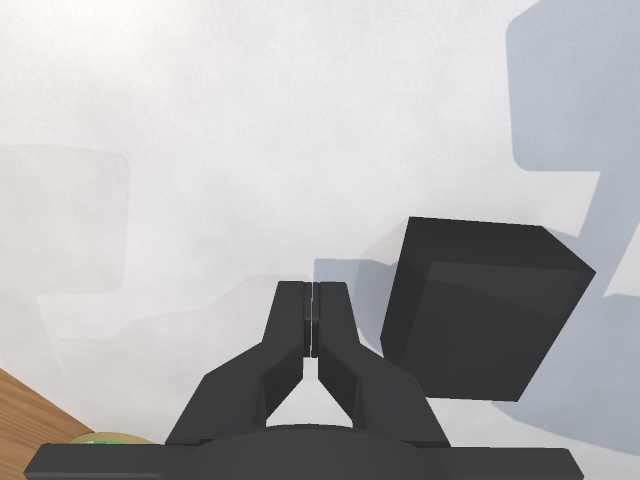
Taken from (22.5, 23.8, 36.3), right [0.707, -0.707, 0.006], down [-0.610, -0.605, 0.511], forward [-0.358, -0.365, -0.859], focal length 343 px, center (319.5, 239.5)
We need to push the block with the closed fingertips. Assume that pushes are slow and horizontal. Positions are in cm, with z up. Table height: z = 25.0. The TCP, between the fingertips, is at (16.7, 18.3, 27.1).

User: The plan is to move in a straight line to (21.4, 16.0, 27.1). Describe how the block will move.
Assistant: It slides, and turns clockwise by about 35° (seen from above).

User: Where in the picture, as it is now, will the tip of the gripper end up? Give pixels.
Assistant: (463, 261)

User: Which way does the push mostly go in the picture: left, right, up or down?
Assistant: right

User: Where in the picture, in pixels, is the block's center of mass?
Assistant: (465, 312)

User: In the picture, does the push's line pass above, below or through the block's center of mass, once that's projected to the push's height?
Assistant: Above it

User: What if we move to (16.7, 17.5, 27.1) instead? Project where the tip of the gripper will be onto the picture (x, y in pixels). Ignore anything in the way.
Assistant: (329, 314)

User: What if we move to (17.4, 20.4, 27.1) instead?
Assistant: (280, 255)

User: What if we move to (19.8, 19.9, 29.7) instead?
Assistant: (357, 267)

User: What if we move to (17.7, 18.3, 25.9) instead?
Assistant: (333, 264)
